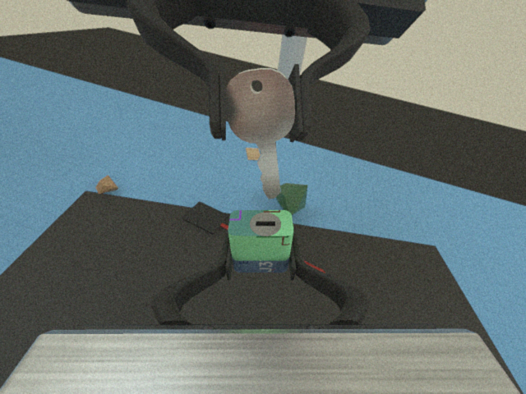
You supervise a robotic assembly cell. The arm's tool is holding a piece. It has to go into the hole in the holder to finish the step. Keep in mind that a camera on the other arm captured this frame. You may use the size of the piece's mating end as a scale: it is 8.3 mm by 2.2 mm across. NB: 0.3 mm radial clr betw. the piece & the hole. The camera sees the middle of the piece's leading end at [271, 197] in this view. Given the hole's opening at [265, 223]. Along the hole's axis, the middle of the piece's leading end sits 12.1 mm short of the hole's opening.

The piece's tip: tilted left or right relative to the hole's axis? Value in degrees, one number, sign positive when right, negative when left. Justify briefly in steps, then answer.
Tip at [271, 197]
30 mm back along its center line: [262, 129]
If it were straight, that would be at [274, 132]
The difference has a component of 12.0 px left
At about 2.85 px/mm, that's 12.0 / 2.85 = 4.2 mm
Its rear end leans asin(4.2 / 30) = 8° that way, so its tip points right
Answer: 8

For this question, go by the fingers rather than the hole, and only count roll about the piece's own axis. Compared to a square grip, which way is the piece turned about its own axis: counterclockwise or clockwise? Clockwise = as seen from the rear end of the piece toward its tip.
clockwise

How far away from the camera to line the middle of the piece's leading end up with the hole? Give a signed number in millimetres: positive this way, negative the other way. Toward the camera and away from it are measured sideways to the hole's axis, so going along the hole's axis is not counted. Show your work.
Tip at [271, 197], hole at [265, 223]
Gap along the axis ≈ 12.1 mm
Pushed straight in, it lands at [270, 216]
Its miss has a component of 7.3 px away from the camera
Scale that way ≈ 1.6 px/mm
Offset = 7.3 / 1.6 = 4.6 mm
Answer: -4.6

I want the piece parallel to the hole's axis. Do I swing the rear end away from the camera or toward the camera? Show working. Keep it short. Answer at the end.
If it were straight, the piece would be seen about 48° from end-on
It's seen about 55° from end-on
Its rear end leans 55 - 48 = 7° away from the camera, so its tip points toward the camera
Answer: toward

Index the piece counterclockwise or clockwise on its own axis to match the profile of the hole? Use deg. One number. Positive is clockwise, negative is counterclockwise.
-5
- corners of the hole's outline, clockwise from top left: [255, 221], [275, 221], [275, 226], [255, 226]
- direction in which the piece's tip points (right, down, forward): [0.13, 0.81, 0.57]
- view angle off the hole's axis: 42°
